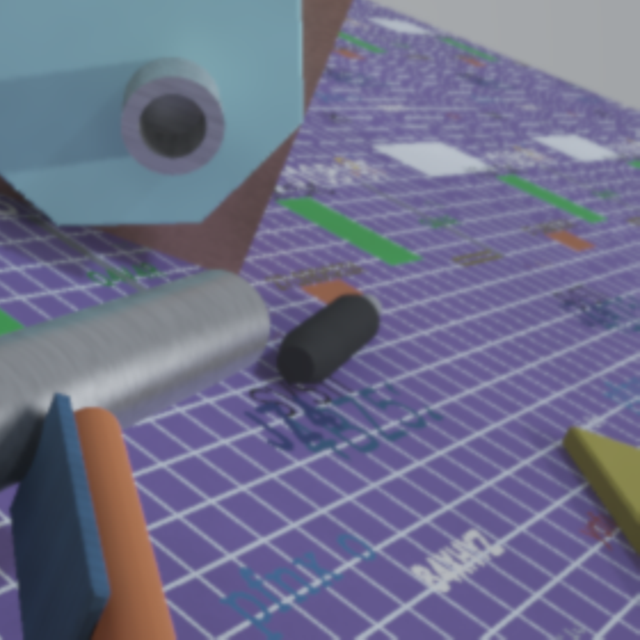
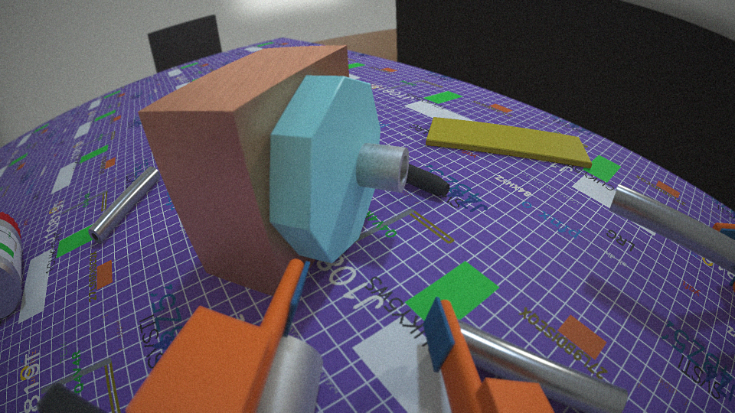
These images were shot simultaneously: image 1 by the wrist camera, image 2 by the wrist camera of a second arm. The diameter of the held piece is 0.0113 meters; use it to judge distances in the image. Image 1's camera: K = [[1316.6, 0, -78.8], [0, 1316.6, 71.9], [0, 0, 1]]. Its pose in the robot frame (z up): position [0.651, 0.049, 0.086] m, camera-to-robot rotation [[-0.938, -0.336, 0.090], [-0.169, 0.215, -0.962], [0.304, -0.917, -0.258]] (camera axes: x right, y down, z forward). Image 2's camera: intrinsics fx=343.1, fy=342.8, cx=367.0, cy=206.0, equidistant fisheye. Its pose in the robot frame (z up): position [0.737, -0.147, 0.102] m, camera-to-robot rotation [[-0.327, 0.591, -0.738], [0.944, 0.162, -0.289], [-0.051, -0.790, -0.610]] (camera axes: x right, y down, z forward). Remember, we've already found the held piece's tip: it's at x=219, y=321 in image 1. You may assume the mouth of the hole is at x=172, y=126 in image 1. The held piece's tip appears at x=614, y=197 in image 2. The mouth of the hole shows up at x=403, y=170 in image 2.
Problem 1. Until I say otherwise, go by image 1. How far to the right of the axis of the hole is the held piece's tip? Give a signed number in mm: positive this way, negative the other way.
3.9
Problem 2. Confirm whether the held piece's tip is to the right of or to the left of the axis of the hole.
right
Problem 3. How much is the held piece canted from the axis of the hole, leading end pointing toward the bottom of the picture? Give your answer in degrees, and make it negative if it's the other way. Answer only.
10
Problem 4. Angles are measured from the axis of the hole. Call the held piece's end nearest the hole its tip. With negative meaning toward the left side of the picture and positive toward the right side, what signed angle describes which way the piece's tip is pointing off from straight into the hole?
+25°
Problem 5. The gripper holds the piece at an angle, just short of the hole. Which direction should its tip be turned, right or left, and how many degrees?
Left, 25 degrees
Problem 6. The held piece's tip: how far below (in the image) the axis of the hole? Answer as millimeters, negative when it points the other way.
-0.3
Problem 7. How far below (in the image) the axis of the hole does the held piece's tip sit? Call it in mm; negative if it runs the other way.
-0.3
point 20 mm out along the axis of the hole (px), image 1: x=174, y=158
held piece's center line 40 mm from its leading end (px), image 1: x=38, y=394
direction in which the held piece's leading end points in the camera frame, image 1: [0.57, 0.00, 0.82]
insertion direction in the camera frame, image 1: [0.17, -0.21, 0.96]
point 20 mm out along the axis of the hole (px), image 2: x=455, y=177
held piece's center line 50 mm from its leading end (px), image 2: x=719, y=249
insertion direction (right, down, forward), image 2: [-0.94, -0.16, 0.29]
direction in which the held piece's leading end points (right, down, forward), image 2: [-0.68, -0.38, 0.62]
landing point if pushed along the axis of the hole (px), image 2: x=406, y=162
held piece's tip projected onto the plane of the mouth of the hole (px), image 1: x=195, y=125
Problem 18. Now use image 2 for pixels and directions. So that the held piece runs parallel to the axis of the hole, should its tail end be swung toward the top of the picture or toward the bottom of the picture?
up
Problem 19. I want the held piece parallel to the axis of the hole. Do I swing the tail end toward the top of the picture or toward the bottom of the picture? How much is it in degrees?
up, 12°
